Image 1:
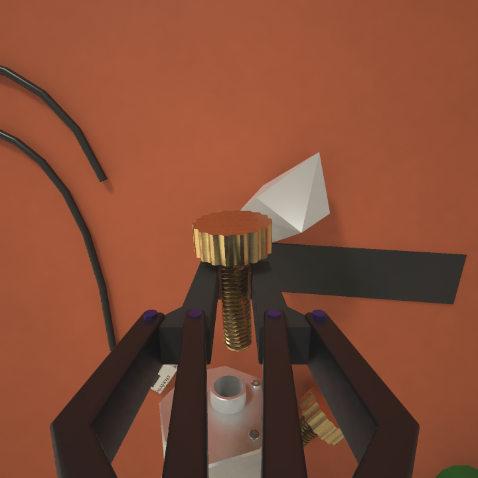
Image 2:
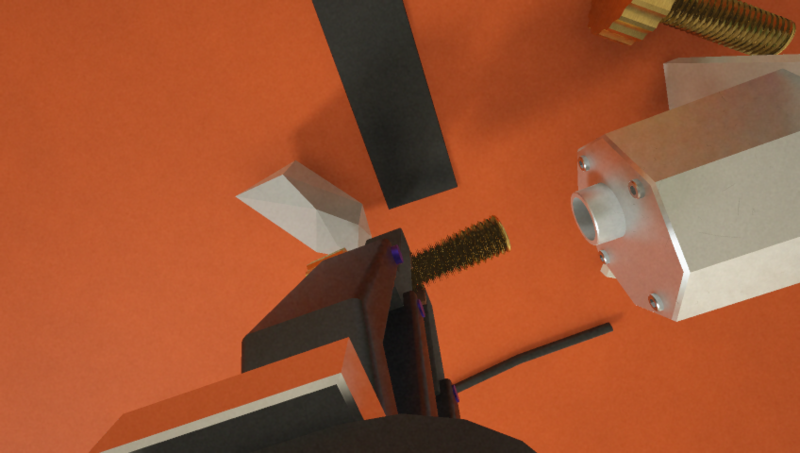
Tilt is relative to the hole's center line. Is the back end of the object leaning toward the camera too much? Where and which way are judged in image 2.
Yes
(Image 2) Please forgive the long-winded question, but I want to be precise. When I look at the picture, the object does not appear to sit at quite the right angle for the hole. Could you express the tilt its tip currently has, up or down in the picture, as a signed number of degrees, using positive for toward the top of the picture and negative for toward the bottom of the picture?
+4.2°
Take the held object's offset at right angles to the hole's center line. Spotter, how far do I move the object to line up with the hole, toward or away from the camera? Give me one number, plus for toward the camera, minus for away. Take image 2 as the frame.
-2.3 mm
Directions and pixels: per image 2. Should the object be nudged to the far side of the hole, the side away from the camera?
Yes
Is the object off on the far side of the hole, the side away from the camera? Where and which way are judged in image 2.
No
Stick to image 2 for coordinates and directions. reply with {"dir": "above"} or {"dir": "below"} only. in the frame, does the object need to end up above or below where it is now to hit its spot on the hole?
{"dir": "below"}
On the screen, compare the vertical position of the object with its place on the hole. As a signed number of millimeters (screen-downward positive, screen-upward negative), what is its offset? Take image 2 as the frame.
-5.2 mm
